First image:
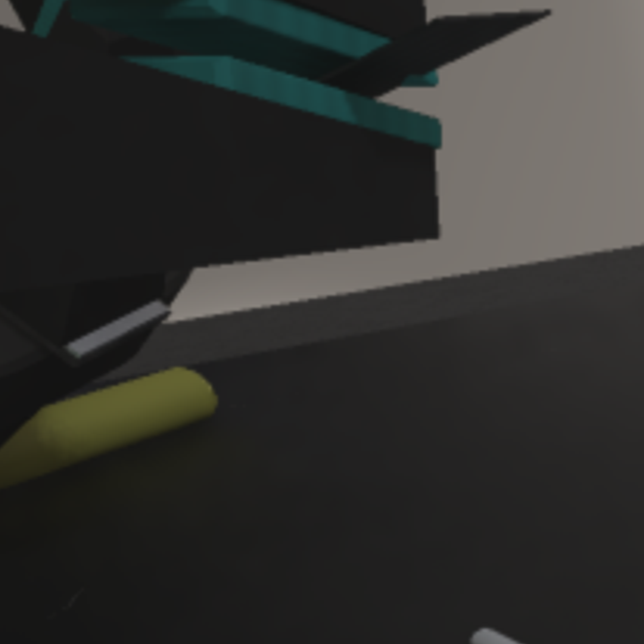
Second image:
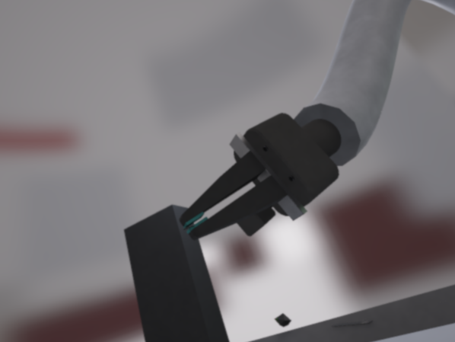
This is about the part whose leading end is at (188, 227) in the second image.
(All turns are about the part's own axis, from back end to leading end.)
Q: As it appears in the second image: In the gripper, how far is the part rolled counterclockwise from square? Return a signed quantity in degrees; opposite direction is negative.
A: -19

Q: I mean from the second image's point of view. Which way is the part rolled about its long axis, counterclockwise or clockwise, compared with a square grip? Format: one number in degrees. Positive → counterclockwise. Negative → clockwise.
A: -19

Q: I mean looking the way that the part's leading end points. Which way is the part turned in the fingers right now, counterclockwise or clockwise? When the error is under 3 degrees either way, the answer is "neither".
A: Counterclockwise

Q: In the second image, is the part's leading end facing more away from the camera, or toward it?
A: Toward

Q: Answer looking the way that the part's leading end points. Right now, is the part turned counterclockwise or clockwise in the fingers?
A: Counterclockwise
